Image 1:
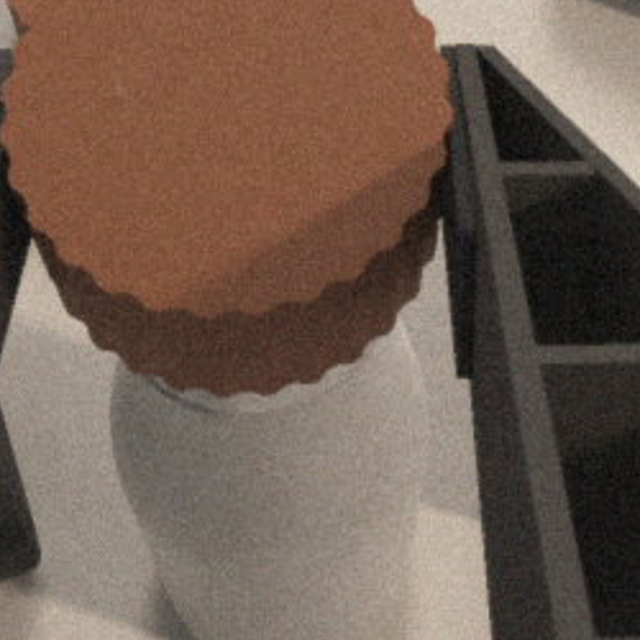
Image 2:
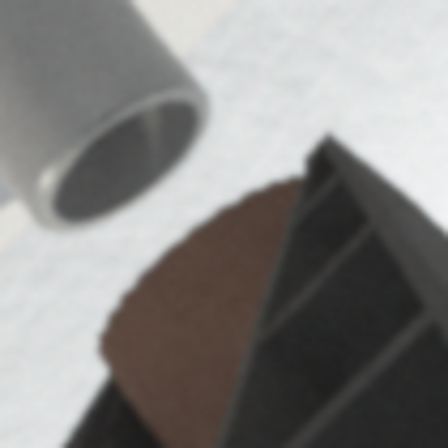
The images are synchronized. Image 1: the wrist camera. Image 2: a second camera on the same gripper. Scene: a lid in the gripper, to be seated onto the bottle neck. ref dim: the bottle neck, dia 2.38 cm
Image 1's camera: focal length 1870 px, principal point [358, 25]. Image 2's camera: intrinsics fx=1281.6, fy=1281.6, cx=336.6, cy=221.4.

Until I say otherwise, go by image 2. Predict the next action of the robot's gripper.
It's lined up and straight, so push it straight on.
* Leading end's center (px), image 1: [240, 201]
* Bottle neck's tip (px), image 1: [249, 278]
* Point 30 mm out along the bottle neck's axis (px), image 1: [228, 126]
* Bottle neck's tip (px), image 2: [127, 163]
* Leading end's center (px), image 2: [214, 271]
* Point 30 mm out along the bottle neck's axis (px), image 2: [294, 371]
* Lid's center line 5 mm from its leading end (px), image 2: [243, 306]
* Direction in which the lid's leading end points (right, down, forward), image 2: [-0.62, -0.73, 0.28]
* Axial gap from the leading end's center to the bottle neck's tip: 16.0 mm
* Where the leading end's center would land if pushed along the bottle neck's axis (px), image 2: [128, 163]
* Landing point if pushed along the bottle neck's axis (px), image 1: [250, 275]
